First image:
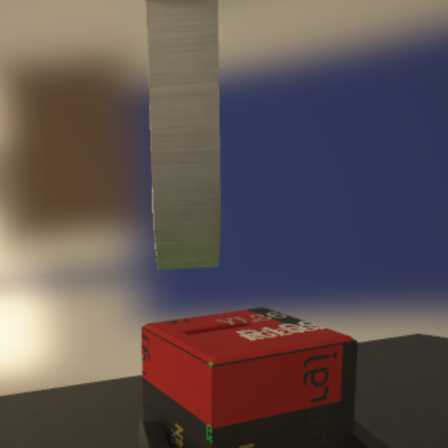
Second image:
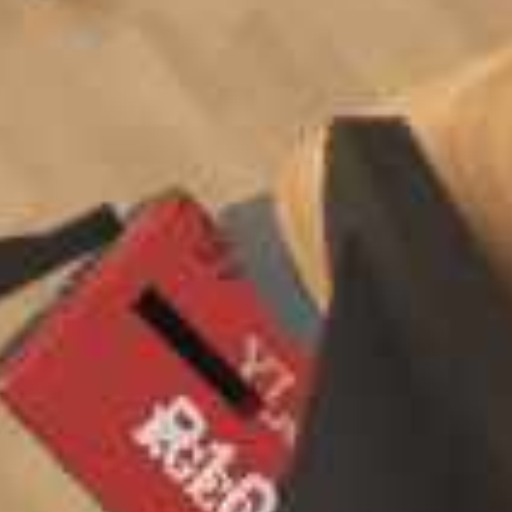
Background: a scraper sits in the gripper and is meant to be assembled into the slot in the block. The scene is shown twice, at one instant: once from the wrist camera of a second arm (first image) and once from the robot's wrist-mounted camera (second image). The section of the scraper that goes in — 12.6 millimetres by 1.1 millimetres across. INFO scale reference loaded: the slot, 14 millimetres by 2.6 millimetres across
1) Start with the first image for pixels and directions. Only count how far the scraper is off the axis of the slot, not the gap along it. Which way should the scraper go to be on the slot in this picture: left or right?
right
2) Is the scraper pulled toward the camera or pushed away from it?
pushed
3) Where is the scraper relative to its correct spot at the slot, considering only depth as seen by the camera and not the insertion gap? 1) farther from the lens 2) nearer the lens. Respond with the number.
1
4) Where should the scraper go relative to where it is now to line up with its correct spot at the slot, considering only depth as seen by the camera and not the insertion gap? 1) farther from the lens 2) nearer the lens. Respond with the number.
2
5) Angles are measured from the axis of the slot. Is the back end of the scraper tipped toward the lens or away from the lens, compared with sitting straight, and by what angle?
Away from the lens, 2°
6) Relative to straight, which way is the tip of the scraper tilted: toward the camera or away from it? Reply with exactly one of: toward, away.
toward
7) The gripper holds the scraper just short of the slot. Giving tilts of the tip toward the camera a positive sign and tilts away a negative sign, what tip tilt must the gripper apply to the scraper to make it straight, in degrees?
-2°
